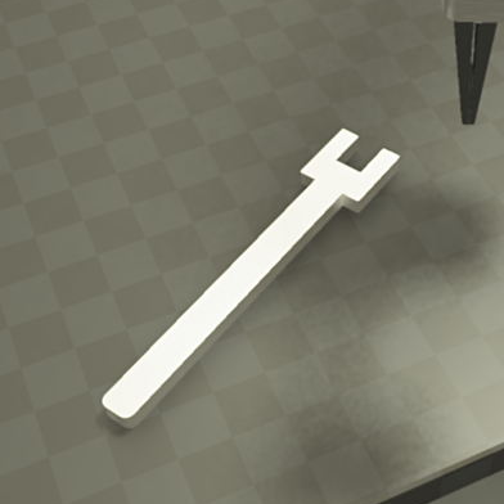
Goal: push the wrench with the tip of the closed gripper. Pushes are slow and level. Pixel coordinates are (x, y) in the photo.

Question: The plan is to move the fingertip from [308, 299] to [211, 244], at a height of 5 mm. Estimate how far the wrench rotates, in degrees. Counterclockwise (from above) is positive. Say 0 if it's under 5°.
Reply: -25
